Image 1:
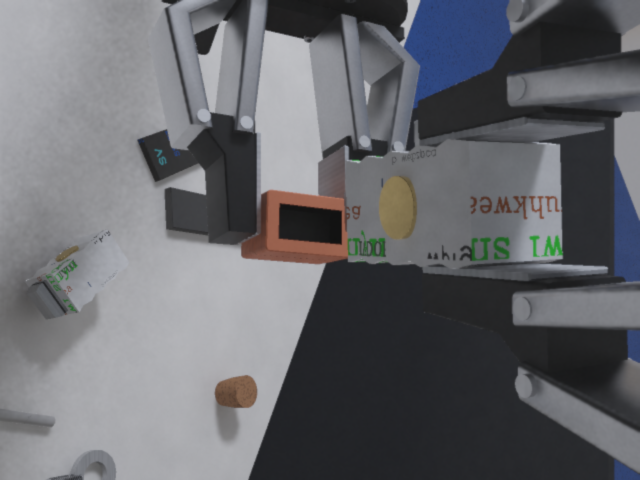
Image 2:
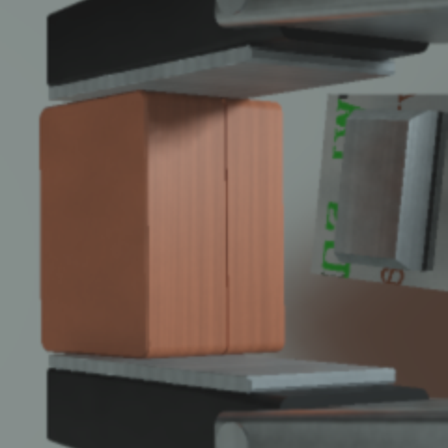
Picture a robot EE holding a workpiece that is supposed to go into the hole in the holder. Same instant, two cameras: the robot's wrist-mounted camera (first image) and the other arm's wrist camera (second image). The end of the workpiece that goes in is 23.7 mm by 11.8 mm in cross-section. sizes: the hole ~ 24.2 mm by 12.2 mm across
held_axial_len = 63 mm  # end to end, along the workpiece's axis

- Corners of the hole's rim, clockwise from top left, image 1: (279, 202), (342, 210), (341, 244), (278, 238)
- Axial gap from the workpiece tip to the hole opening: 30.1 mm
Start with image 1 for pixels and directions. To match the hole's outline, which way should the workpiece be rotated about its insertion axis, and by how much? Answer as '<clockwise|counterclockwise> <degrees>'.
clockwise 7
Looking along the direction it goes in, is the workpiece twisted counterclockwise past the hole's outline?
Yes.
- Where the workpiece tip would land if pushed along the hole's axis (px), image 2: (224, 181)
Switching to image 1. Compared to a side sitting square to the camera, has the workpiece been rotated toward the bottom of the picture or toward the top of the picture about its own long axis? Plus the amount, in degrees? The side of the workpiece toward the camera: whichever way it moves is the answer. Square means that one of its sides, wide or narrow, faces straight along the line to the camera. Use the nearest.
2° up
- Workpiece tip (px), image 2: (370, 187)
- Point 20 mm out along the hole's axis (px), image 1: (338, 214)
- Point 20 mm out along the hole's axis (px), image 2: (324, 231)
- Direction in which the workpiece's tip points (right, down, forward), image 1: [-0.45, 0.00, 0.89]
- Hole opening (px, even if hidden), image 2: (225, 229)
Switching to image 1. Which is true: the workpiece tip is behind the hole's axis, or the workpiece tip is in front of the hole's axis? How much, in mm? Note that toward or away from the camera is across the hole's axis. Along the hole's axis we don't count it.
6.1 mm behind
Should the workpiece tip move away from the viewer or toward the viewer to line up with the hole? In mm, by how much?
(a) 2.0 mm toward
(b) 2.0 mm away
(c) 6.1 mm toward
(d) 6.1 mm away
c
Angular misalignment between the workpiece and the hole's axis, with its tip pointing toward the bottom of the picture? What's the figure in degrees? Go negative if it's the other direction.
-7
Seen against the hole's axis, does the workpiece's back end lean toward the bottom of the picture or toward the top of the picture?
Down
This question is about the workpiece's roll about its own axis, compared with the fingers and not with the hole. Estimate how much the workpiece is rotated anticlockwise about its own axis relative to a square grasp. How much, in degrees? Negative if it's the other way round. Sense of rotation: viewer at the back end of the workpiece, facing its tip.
0
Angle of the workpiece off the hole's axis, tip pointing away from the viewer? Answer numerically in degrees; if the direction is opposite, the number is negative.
2
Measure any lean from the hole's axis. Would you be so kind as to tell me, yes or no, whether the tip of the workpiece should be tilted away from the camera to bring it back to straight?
No
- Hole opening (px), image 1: (311, 224)
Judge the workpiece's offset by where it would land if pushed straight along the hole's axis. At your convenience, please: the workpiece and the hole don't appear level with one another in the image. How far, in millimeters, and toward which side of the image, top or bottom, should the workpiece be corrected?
Toward the top, 2.5 mm
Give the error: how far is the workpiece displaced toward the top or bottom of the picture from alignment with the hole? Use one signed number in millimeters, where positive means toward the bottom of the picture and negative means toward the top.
+2.5 mm
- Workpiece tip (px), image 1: (373, 211)
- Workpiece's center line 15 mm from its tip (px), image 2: (422, 190)
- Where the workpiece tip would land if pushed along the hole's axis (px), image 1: (328, 226)
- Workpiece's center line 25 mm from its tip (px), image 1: (420, 208)
